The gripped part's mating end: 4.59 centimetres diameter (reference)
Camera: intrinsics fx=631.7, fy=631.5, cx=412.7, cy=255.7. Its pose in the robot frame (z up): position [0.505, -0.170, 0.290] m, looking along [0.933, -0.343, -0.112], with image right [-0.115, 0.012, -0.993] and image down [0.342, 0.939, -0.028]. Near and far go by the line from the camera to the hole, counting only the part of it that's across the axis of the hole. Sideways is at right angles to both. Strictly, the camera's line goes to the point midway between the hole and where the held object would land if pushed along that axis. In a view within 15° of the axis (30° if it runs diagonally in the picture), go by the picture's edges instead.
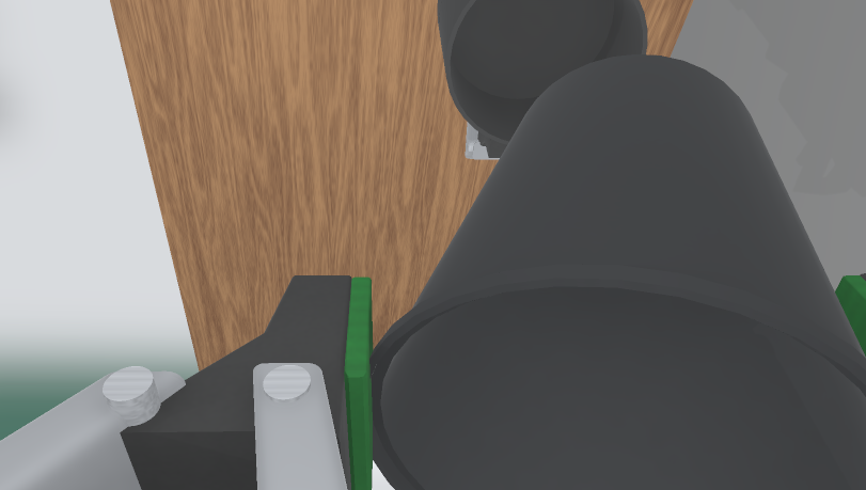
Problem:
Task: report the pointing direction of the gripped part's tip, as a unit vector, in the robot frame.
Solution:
[0.43, -0.83, -0.35]
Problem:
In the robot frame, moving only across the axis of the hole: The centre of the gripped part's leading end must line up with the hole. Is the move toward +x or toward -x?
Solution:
+x
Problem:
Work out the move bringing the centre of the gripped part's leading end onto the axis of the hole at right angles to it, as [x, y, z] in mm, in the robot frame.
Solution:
[2.9, 1.4, 5.6]
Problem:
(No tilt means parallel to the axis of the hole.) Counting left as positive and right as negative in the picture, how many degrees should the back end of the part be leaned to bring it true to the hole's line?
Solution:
-15°
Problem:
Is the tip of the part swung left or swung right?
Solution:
It's swung right.
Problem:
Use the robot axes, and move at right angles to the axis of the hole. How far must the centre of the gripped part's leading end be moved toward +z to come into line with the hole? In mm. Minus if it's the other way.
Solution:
+6
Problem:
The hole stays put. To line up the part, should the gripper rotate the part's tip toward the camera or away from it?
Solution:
Rotate the tip 10° toward the camera.
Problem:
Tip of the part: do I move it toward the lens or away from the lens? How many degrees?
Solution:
Toward the lens, 10°
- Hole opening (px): (545, 61)
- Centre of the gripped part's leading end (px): (628, 166)
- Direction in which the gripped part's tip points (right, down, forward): [0.29, -0.62, 0.73]
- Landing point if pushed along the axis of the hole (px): (569, 51)
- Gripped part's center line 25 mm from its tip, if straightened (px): (670, 248)
